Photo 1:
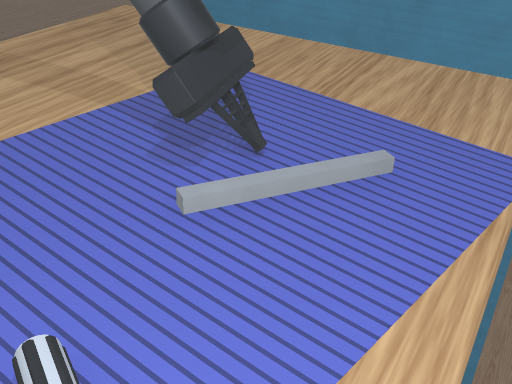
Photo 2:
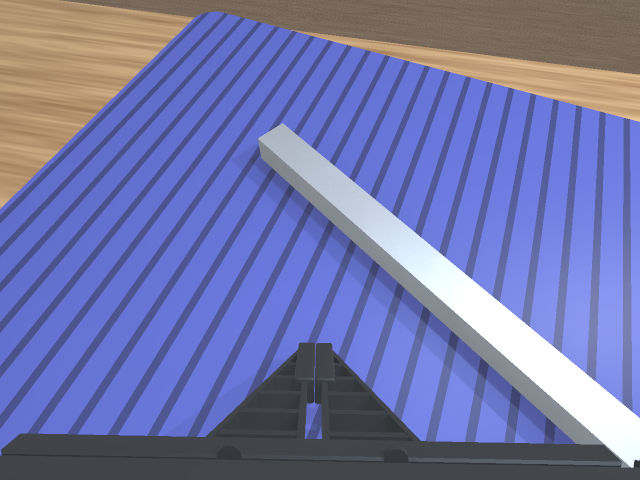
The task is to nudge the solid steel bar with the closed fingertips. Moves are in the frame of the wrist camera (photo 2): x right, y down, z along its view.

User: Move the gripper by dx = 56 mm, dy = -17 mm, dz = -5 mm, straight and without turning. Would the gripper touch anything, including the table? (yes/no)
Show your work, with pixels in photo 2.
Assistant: Path of the gripper's tip: (315, 353) to (465, 311)
Height above the table: 10 mm to 24 mm
Nothing is in the way.
Answer: no
